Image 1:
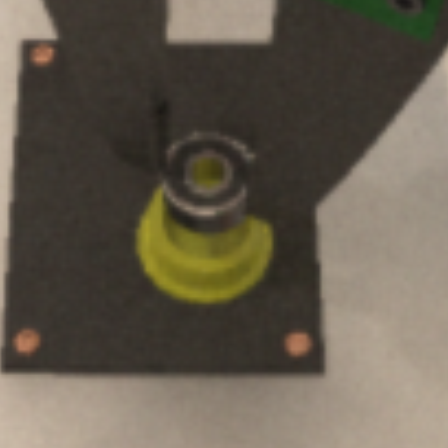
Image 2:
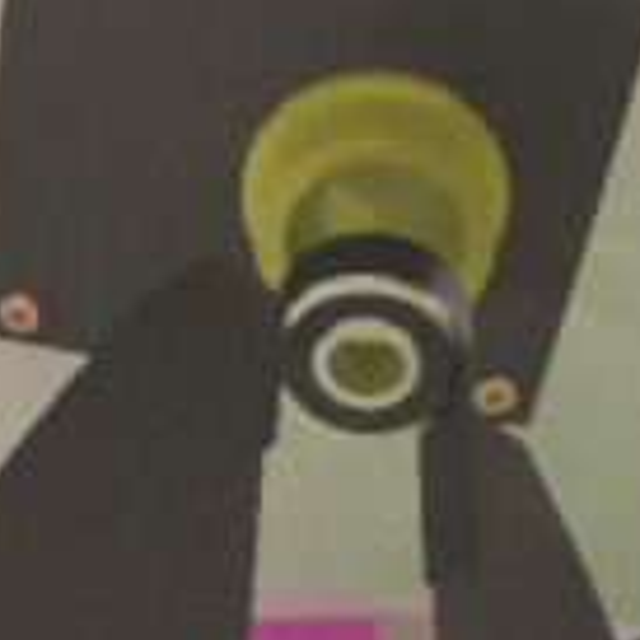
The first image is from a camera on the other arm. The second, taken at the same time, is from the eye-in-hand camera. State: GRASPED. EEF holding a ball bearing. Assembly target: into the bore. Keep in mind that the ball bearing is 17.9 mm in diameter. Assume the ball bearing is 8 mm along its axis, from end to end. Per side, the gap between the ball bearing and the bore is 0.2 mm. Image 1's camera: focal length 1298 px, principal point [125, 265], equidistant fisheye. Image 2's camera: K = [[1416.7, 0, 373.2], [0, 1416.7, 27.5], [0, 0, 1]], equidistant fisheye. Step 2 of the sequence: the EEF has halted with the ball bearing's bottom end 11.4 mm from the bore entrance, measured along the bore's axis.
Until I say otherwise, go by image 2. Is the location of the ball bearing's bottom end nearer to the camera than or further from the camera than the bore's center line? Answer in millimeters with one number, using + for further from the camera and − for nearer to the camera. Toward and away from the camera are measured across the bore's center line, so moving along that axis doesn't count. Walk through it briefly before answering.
Image 2: leading end at [371, 315], bore at [375, 244]
Image 1: leading end at [208, 194], bore at [207, 218]
Let g be the gap along the axis, d the offset away from image 2's camera, and s the offset to the right in image 2
s ≈ -0.4 mm
In image 2 it looks 6.5 mm out along the axis: 0.52 g + 0.85 d = 6.5
In image 1 it looks 4.8 mm out along the axis: 0.48 g - 0.84 d + 0.26 s = 4.8
Solving: g = 11.4 mm, d = 0.7 mm
Final answer: 0.7
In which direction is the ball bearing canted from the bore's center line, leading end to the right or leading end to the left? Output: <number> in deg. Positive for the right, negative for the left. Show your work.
Leading end at [371, 315]
10 mm back along its center line: [365, 378]
If it were straight, that would be at [371, 381]
The difference has a component of 6.1 px to the left
At about 11.72 px/mm, that's 6.1 / 11.72 = 0.5 mm
Its rear end leans asin(0.5 / 10) = 3° that way, so its leading end points to the right
Final answer: 3
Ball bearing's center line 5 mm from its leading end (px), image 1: [208, 180]
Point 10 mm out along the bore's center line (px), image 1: [209, 194]
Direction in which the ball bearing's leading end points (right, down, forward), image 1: [0.07, 0.46, 0.89]
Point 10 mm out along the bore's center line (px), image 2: [375, 300]
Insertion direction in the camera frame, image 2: [0.00, -0.38, 0.92]
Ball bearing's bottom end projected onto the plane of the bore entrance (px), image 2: [371, 250]
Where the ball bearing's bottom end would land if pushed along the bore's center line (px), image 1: [206, 222]
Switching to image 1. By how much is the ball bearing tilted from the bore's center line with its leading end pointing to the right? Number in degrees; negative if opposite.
3
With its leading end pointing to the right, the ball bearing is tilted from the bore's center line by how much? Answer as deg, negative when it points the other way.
3
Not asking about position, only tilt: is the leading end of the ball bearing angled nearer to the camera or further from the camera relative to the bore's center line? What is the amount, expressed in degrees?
Nearer, 1°
